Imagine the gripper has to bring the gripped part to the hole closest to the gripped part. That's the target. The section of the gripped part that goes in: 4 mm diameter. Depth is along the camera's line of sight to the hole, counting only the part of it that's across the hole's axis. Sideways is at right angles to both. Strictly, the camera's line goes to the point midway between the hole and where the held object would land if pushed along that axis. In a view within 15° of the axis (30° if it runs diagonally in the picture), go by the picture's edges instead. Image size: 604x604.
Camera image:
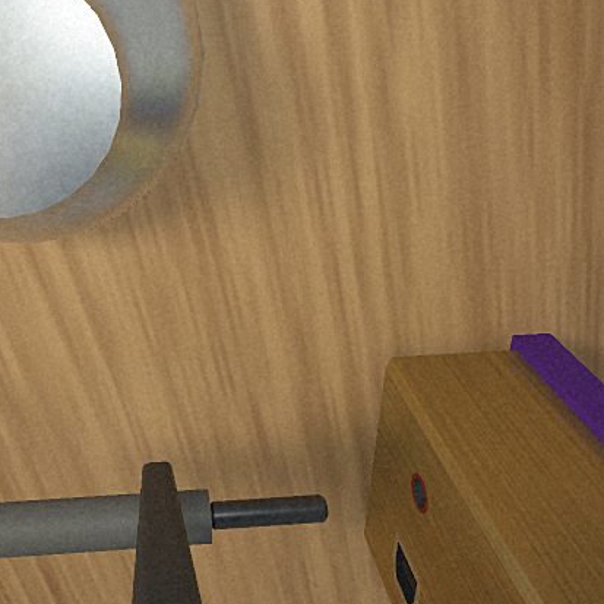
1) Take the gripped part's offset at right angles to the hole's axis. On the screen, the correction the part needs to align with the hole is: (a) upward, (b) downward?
(a) upward
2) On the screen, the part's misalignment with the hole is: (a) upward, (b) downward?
(b) downward
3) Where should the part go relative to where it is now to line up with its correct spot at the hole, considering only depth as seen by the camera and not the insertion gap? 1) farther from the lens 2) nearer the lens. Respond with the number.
1
